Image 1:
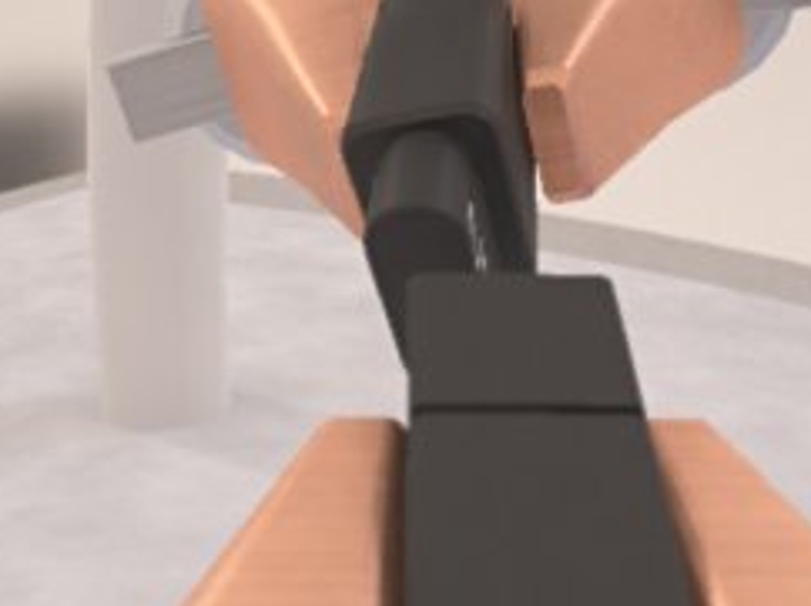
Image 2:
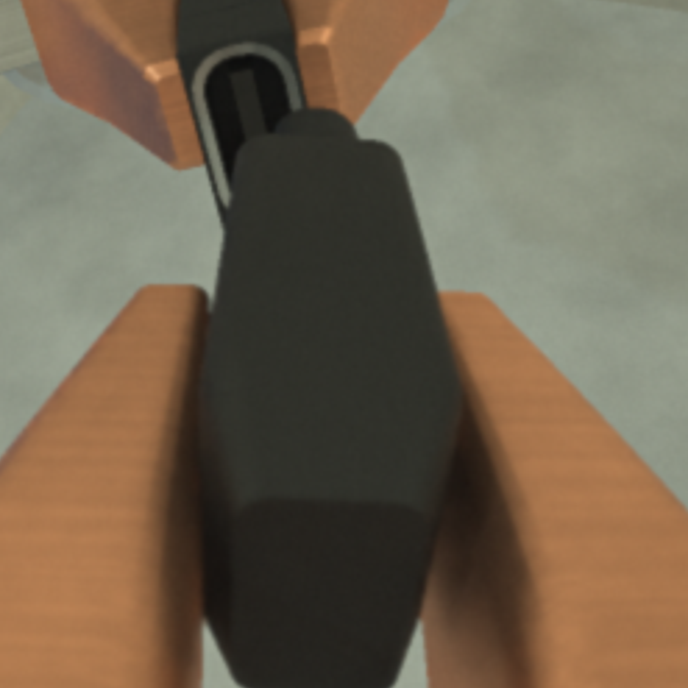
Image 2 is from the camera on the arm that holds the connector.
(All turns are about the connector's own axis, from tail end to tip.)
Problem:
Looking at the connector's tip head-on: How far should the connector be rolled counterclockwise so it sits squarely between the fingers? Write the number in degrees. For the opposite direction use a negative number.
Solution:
0

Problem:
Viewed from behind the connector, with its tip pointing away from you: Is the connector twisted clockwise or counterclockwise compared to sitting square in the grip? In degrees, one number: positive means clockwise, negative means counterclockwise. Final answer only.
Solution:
0

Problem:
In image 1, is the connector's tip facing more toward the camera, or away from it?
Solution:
Toward
